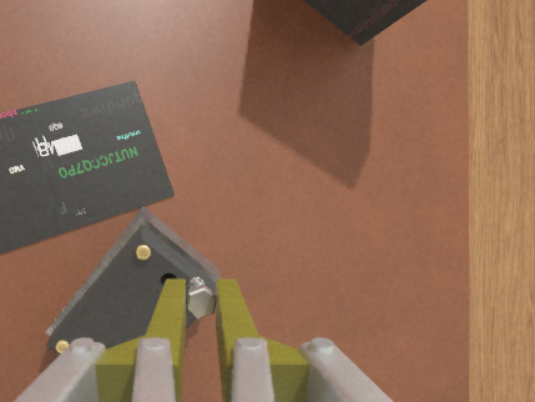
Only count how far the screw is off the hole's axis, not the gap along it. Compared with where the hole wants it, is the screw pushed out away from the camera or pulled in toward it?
Pulled in

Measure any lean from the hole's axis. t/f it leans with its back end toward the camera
true

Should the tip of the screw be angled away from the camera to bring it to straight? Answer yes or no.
no

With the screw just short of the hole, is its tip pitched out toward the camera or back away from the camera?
Back away from the camera

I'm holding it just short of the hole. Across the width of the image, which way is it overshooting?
To the right.

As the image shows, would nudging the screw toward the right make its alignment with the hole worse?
Yes

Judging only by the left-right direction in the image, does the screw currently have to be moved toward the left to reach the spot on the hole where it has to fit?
Yes
